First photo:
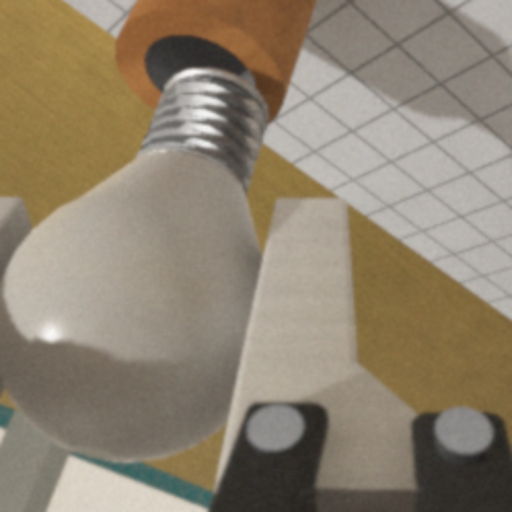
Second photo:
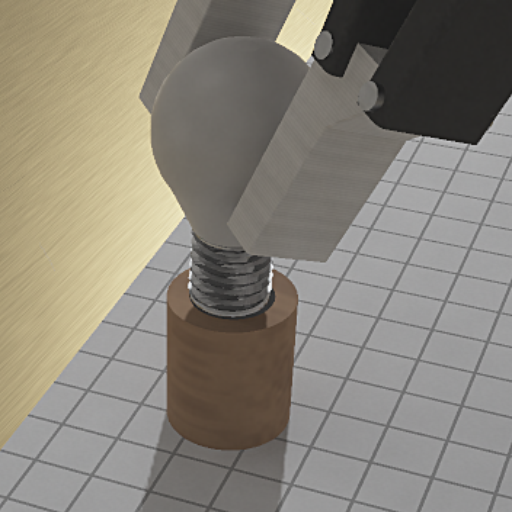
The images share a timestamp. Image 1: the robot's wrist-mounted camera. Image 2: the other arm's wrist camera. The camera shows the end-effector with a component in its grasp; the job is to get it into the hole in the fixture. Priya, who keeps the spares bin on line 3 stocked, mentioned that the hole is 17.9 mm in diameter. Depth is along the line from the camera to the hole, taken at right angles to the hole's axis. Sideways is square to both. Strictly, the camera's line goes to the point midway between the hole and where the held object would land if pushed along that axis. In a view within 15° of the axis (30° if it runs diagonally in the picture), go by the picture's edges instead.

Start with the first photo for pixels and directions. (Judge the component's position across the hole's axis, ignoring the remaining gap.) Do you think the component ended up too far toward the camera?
No

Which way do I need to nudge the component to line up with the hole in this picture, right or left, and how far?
Left, 4 mm

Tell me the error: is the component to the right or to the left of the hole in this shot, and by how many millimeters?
To the right, 4 millimeters

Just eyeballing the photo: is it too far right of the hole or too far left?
It's too far right.

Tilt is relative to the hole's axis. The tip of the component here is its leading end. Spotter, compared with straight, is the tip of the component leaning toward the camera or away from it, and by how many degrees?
Away from the camera, 2°

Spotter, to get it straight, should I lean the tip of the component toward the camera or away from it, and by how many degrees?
Toward the camera, 2°

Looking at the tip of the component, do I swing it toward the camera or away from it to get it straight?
Toward
